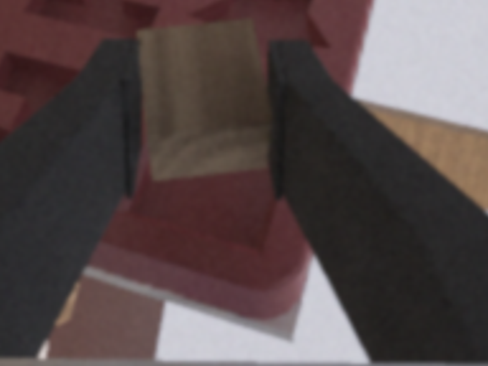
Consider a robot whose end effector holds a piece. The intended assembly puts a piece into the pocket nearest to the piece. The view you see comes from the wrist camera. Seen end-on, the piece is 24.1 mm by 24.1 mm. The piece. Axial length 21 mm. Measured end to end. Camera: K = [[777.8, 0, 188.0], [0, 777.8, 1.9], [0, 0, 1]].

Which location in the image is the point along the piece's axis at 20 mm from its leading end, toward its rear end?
(202, 75)

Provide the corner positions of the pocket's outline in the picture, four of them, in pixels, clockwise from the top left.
(171, 98), (289, 129), (255, 245), (127, 207)

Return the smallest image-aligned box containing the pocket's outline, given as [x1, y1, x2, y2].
[127, 98, 289, 245]

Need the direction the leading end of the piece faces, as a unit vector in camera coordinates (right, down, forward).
[0.02, 0.59, 0.80]

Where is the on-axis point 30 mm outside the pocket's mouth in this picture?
(204, 98)

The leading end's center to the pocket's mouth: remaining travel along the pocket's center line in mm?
16.5 mm

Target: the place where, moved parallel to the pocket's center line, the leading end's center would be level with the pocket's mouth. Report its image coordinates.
(205, 158)

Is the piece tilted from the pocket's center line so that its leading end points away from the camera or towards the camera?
away

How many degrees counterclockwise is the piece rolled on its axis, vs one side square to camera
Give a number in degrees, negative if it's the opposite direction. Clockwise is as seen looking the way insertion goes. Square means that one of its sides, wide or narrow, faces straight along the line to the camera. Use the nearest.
7

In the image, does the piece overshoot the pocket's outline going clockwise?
No.

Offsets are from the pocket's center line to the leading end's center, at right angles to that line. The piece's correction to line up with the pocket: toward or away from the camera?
Toward

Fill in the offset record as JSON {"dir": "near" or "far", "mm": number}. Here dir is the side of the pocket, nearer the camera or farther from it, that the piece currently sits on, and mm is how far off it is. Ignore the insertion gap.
{"dir": "far", "mm": 2.3}

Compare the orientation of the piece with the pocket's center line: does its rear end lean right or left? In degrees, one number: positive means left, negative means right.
-2

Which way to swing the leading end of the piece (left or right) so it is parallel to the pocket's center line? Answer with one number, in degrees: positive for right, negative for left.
2

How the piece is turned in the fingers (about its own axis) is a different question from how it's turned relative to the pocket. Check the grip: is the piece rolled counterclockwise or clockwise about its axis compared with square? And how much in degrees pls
counterclockwise, 7°
